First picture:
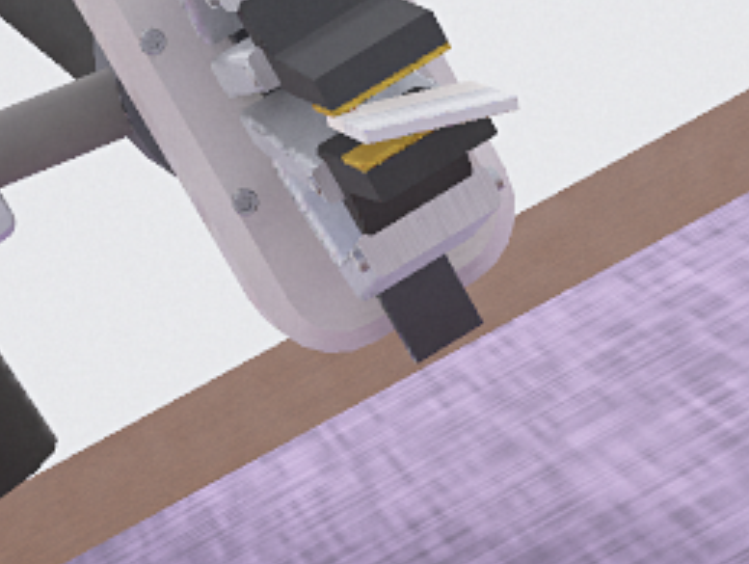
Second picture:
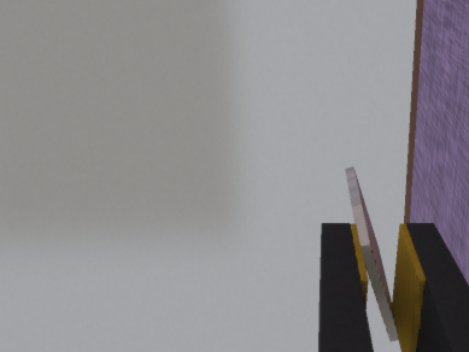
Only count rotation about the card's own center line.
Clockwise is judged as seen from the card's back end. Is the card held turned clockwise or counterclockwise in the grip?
Counterclockwise

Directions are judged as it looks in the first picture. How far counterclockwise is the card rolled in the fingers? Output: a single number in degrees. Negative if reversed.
-18

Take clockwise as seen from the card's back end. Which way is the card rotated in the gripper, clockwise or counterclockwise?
Counterclockwise

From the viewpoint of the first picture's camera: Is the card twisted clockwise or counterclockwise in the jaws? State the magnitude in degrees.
18° clockwise
